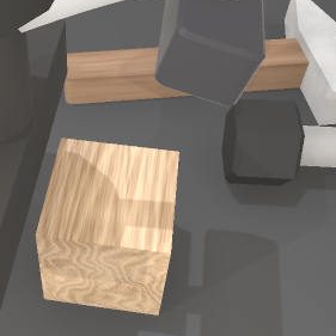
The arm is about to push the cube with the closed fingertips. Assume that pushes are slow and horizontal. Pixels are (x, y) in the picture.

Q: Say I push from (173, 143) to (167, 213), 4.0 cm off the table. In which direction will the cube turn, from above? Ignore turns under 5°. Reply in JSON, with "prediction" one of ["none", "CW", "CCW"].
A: {"prediction": "CW"}

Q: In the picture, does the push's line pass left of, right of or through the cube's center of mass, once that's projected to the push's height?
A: Right of it

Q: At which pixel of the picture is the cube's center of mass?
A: (110, 227)
